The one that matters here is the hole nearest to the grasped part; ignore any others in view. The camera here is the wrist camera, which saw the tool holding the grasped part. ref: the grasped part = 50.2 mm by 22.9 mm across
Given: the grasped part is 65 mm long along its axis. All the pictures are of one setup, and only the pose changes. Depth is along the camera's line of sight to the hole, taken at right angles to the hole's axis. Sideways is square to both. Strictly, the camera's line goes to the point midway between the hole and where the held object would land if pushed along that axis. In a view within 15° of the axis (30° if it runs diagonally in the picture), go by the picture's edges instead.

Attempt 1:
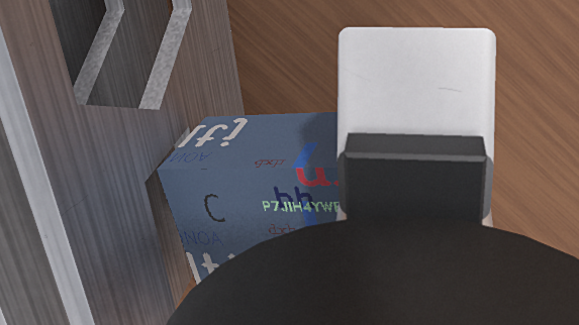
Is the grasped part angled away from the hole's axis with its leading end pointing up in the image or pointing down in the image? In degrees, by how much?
1° down

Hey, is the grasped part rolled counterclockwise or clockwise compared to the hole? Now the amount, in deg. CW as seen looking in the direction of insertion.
0°

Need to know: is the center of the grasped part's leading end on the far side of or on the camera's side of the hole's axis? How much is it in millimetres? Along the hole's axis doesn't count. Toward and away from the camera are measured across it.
2 mm to the far side

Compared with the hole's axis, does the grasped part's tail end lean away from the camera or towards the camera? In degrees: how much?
9° towards
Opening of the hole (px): (188, 242)
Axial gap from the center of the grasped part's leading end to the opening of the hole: 4 mm

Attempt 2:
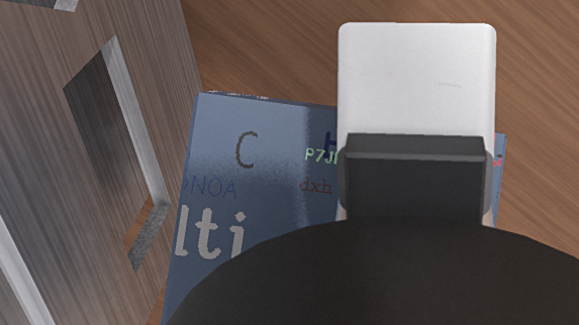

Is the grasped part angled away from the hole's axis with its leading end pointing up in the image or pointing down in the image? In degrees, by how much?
8° up

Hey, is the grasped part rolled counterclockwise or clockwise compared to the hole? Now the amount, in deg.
31° clockwise

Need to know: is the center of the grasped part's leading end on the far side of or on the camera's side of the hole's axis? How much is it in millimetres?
4 mm to the camera's side

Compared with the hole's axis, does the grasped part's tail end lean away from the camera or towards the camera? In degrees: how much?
14° away
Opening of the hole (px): (125, 155)
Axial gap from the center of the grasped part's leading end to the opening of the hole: 17 mm

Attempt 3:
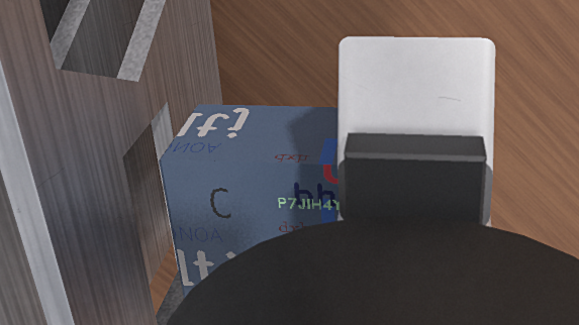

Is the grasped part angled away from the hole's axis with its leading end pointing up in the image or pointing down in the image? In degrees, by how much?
0°

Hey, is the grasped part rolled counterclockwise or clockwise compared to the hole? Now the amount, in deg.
0°

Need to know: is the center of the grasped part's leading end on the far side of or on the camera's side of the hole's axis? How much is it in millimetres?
0 mm

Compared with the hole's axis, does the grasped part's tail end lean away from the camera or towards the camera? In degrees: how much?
0°
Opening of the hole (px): (164, 223)
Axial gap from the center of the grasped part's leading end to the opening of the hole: 7 mm

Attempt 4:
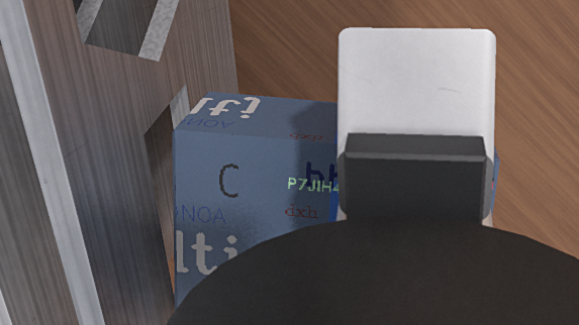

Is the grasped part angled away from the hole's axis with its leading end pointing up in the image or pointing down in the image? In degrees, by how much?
2° up

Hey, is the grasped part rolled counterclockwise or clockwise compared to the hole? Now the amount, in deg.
8° clockwise

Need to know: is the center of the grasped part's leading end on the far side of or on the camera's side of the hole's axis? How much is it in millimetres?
4 mm to the camera's side

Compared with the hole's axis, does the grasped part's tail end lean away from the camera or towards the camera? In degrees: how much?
5° away
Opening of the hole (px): (182, 203)
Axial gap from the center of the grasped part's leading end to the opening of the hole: 4 mm

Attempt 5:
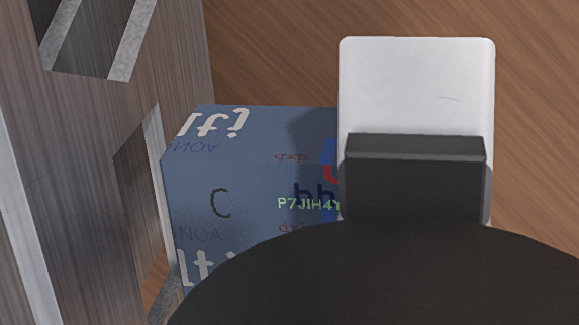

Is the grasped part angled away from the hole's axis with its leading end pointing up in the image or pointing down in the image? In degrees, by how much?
0°

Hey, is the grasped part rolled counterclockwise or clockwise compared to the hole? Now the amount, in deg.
0°

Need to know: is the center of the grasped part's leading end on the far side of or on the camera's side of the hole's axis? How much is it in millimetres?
0 mm

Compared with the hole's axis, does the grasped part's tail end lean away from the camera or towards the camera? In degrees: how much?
0°
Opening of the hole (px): (155, 223)
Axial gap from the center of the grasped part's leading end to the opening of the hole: 9 mm

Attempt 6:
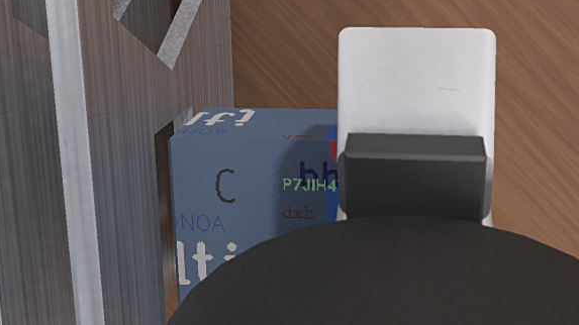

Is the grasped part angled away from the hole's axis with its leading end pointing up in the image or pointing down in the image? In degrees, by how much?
0°

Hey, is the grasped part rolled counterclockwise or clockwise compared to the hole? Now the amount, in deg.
0°

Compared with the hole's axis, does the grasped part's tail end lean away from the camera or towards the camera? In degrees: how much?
0°
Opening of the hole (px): (181, 226)
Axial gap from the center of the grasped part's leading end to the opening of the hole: 2 mm

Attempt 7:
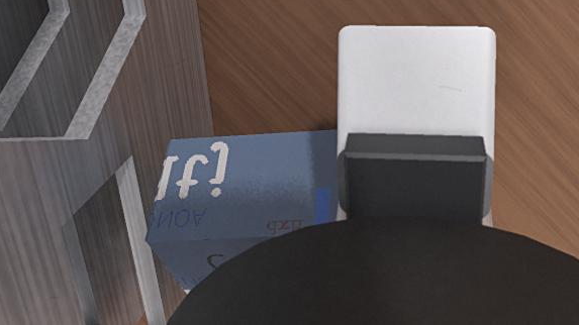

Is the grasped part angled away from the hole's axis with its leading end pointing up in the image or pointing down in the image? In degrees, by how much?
10° down

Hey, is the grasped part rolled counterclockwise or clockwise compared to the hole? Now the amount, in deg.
25° counterclockwise

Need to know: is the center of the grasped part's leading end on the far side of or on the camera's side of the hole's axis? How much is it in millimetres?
12 mm to the far side

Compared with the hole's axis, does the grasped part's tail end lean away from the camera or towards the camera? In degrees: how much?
4° away
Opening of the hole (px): (122, 291)
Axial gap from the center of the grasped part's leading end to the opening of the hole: 8 mm

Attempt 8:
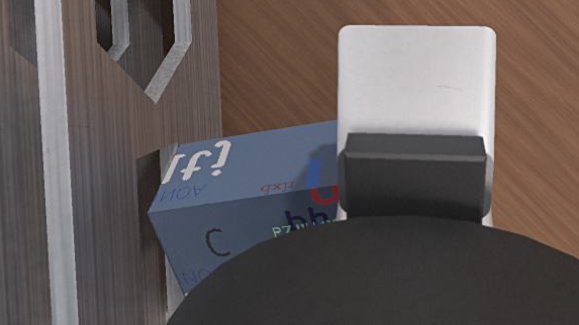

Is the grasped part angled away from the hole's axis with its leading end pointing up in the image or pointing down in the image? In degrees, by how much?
7° down

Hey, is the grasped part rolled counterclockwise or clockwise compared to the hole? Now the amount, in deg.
26° counterclockwise

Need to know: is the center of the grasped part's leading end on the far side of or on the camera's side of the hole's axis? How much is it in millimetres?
4 mm to the camera's side

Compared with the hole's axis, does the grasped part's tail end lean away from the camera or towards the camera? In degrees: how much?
2° towards
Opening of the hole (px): (163, 255)
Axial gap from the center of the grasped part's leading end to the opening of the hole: 10 mm
